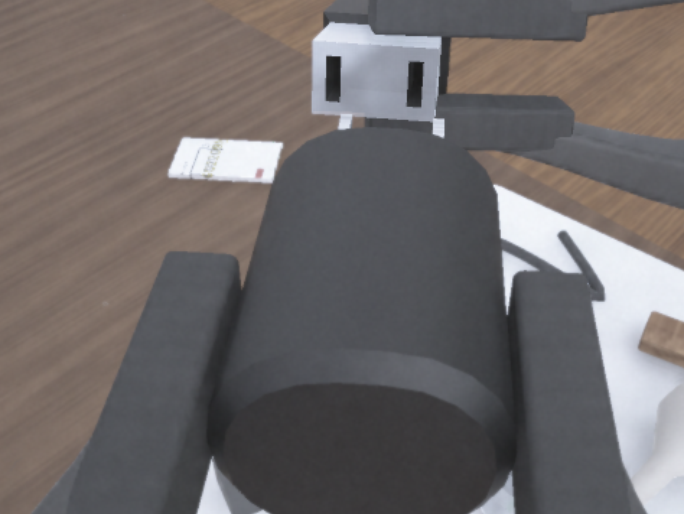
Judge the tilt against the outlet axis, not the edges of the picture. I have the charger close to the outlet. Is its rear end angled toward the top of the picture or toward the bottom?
Bottom
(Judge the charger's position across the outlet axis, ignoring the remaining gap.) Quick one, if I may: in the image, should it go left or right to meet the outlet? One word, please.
left
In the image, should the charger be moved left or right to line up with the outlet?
Left
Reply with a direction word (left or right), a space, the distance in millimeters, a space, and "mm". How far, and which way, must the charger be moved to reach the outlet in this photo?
left 4.0 mm
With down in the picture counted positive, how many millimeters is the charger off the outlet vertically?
4.2 mm
